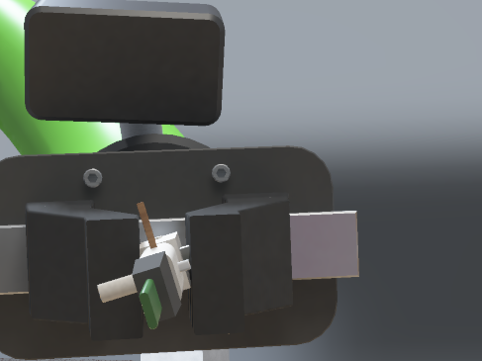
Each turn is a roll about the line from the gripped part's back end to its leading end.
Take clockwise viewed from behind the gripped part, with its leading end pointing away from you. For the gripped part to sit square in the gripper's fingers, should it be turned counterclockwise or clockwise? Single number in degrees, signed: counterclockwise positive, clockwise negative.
15

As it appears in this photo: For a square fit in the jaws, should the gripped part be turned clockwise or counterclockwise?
clockwise

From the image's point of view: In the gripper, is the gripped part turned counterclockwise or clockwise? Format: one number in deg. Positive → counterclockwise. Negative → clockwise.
15

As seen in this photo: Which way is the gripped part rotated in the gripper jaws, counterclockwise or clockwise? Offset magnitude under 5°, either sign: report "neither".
counterclockwise
